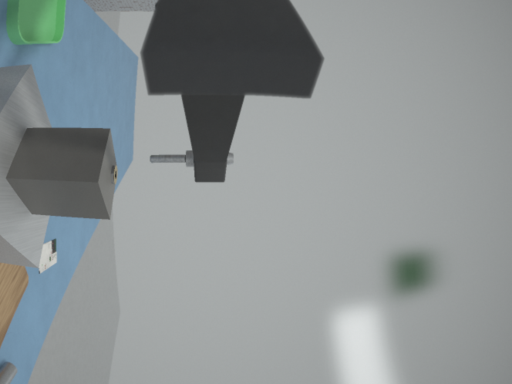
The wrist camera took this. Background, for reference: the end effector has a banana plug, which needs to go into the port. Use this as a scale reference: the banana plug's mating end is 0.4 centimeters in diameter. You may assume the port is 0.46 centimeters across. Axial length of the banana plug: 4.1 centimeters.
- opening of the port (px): [115, 174]
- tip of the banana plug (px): [150, 158]
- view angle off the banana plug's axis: 79 deg
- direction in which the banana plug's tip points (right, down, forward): [-1.00, 0.00, 0.00]
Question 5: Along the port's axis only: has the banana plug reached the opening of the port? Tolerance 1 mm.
no
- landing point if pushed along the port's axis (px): [113, 157]
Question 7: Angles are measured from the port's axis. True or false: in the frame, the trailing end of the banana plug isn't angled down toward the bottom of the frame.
True
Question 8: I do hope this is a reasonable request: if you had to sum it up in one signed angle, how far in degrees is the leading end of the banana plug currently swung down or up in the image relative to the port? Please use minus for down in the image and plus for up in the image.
-3°
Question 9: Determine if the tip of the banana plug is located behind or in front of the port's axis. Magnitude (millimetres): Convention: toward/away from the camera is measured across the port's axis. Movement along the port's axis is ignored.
Hard to tell from this view: probably between 12.0 mm in front and 1.0 mm behind. A closer look or another angle would help.
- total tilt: 8 deg
